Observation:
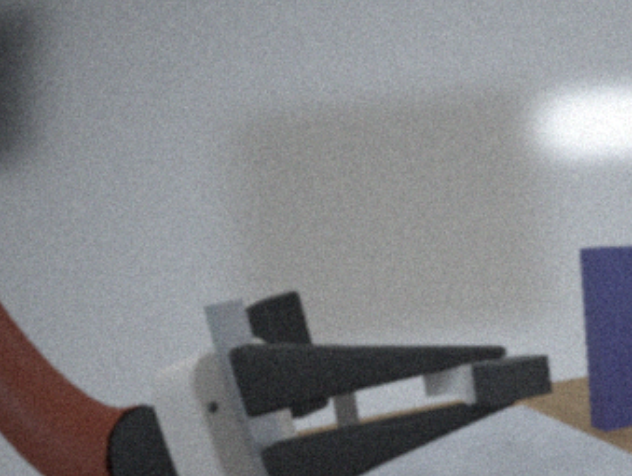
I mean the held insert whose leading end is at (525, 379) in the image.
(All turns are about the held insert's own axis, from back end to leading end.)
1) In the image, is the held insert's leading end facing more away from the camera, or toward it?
Toward

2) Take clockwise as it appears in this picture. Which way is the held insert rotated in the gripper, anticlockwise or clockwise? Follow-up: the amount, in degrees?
7° clockwise

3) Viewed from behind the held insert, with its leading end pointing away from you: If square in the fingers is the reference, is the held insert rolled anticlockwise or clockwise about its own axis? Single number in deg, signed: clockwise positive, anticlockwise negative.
-7

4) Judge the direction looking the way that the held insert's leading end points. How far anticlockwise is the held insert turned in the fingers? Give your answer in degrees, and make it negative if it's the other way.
7
